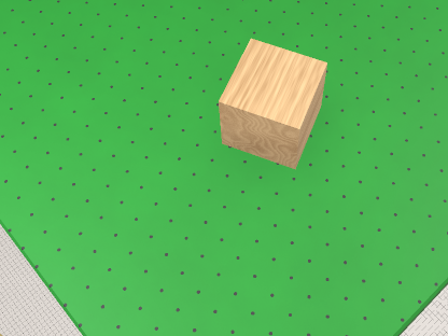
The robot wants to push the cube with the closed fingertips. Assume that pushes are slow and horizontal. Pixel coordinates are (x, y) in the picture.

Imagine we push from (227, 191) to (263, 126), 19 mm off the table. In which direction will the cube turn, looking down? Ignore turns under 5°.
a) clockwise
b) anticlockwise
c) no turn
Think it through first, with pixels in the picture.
In the picture, it goes mostly up.
The center of mass is at (273, 104). Projected to the push's height, it's at (273, 111).
The push's line passes through the center of mass.
Pushing up, through the center of mass, slides it with almost no turn.
Answer: c
